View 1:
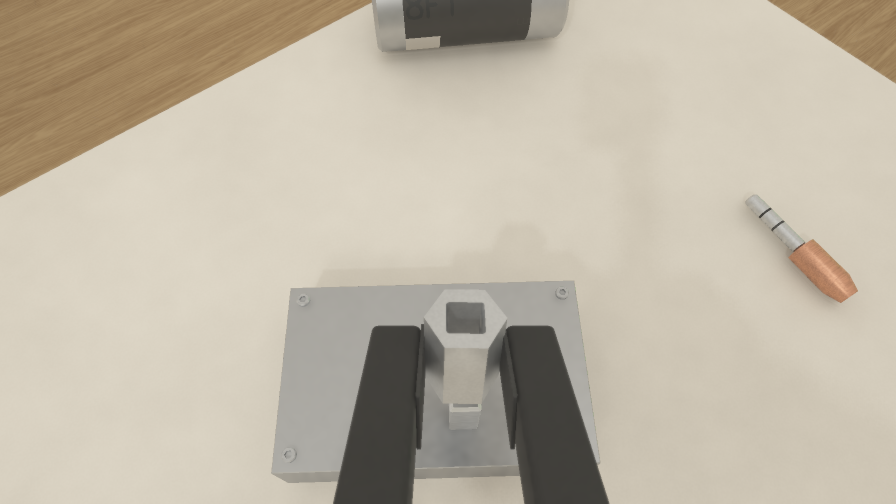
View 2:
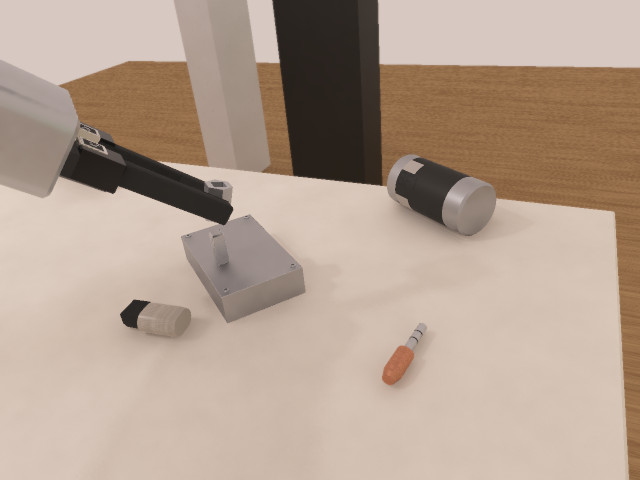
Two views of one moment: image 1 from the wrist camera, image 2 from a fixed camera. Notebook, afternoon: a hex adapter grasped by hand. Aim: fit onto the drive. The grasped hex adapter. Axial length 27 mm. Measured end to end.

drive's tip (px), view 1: [465, 395]
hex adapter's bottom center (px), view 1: [461, 375]
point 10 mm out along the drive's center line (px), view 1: [465, 386]
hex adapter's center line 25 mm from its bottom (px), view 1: [465, 322]
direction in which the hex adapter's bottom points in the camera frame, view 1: [-0.02, 0.70, 0.72]
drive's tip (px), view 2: [215, 232]
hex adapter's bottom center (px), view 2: [215, 217]
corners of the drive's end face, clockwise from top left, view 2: [209, 232], [219, 228], [222, 233], [212, 236]
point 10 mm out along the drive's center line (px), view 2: [213, 221]
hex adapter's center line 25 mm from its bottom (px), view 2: [218, 187]
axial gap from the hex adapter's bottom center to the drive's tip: 11.8 mm
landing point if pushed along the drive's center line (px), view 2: [218, 230]
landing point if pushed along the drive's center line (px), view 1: [460, 386]
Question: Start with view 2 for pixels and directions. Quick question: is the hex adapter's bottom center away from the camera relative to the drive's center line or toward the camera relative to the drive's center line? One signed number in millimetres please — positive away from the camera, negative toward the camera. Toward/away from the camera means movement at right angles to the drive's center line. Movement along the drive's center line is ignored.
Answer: 1.8
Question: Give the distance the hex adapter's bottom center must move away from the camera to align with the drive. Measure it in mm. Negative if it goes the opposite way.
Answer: -1.8
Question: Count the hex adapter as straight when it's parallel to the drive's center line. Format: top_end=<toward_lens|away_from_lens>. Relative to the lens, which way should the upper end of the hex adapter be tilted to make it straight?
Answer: top_end=toward_lens
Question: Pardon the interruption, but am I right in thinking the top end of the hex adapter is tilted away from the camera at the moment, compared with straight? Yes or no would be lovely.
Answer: Yes
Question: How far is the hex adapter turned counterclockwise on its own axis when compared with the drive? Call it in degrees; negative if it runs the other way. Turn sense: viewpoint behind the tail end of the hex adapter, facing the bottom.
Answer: -2
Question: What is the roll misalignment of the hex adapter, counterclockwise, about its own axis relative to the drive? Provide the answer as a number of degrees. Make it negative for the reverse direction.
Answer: -2
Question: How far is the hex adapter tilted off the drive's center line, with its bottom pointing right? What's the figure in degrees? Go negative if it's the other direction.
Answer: -15
